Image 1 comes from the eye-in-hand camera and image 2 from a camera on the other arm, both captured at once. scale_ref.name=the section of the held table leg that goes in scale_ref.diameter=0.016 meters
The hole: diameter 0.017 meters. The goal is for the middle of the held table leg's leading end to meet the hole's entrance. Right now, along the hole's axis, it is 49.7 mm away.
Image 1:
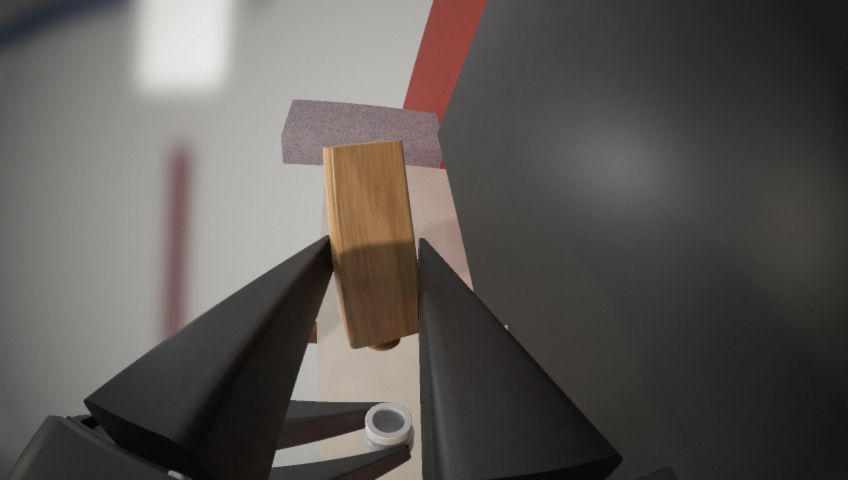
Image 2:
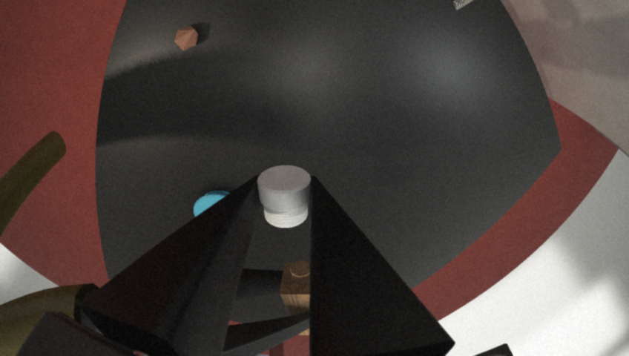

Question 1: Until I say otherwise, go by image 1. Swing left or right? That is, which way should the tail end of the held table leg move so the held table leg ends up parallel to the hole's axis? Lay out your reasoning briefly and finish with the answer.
Tip at [383, 340]
50 mm back along its center line: [368, 230]
If it were straight, that would be at [381, 233]
The difference has a component of 13.6 px left
At about 2.74 px/mm, that's 13.6 / 2.74 = 5.0 mm
Its tail end leans asin(5.0 / 50) = 6° that way, so its tip points right
Answer: Right
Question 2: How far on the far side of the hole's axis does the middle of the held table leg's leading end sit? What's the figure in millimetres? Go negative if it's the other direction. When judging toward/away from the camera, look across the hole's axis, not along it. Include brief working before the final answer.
Image 1: tip at [383, 340], hole at [388, 419]
Image 2: tip at [301, 268], hole at [286, 213]
Let g be the gap along the axis, d the offset away from image 1's camera, and s the offset to the right in image 1
s ≈ -1.2 mm
In image 1 it looks 34.2 mm out along the axis: 0.57 g + 0.82 d + 0.01 s = 34.2
In image 2 it looks 38.8 mm out along the axis: 0.77 g - 0.06 d - 0.63 s = 38.8
Solving: g = 50.0 mm, d = 7.0 mm
Answer: 7.0
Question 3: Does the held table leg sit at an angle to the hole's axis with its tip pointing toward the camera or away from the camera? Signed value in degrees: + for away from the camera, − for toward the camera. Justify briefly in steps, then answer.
Tip at [383, 340]
50 mm back along its center line: [368, 230]
If it were straight, that would be at [381, 233]
The difference has a component of 4.4 px away from the camera
At about 1.05 px/mm, that's 4.4 / 1.05 = 4.2 mm
Its tail end leans asin(4.2 / 50) = 5° that way, so its tip points toward the camera
Answer: -5
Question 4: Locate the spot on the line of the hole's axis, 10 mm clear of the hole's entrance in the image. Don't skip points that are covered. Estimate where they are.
[388, 408]
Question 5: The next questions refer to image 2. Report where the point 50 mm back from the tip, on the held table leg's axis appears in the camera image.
[308, 306]
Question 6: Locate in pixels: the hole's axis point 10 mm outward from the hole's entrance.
[287, 226]
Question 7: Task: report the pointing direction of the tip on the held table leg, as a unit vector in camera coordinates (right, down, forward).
[-0.09, -0.89, -0.44]
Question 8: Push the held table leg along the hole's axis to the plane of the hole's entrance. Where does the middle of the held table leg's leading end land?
[299, 213]
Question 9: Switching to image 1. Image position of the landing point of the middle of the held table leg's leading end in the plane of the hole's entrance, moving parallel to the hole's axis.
[385, 409]
